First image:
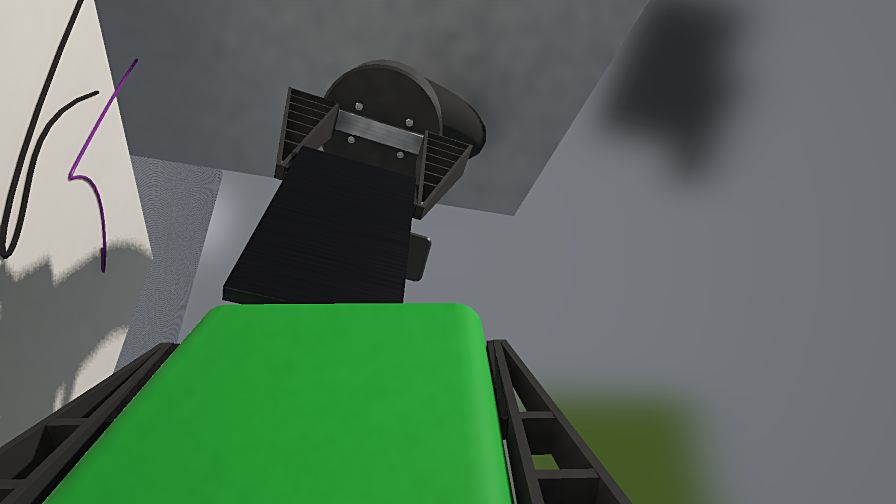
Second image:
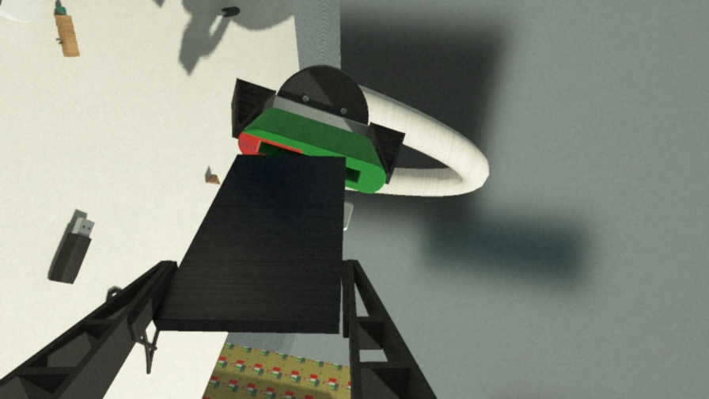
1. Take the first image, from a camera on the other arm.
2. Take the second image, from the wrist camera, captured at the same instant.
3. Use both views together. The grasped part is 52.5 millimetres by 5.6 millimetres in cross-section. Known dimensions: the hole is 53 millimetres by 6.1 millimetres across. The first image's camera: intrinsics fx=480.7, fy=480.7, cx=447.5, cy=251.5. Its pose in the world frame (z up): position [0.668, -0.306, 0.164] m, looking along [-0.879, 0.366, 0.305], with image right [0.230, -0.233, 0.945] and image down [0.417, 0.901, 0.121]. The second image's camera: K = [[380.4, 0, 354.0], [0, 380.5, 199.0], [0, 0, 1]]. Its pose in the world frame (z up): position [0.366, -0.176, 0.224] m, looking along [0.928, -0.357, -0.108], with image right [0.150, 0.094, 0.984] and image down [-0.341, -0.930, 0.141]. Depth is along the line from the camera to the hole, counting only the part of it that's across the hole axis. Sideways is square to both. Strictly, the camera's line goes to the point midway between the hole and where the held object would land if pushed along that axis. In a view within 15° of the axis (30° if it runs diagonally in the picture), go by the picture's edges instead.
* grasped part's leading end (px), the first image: (313, 313)
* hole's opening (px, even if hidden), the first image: (336, 326)
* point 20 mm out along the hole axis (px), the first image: (347, 293)
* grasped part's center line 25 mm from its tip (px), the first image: (329, 262)
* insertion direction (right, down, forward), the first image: [0.03, 0.38, -0.92]
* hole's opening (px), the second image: (309, 161)
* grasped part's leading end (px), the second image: (292, 160)
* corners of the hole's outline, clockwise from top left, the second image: (260, 140), (360, 171), (356, 181), (257, 152)
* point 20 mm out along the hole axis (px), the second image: (307, 173)
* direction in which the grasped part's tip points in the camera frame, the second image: [0.00, -0.58, 0.81]
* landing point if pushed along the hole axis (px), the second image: (293, 155)
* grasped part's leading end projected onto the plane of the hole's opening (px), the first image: (306, 329)
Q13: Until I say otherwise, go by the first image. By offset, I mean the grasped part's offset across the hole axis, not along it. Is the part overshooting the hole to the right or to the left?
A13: left
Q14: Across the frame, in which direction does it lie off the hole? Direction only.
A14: left
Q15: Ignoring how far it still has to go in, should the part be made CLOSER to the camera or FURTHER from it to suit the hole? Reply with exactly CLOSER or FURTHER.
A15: CLOSER
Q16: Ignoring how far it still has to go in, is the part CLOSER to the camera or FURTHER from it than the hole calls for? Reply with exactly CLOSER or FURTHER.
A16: FURTHER
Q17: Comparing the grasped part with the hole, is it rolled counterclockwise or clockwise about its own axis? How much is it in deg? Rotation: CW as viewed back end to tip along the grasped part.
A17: 17 degrees counterclockwise
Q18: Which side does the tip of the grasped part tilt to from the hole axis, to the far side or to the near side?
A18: far side
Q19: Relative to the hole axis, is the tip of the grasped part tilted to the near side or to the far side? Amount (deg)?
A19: 14 degrees to the far side
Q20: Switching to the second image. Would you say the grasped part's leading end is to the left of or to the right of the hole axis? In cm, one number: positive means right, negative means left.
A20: -0.85
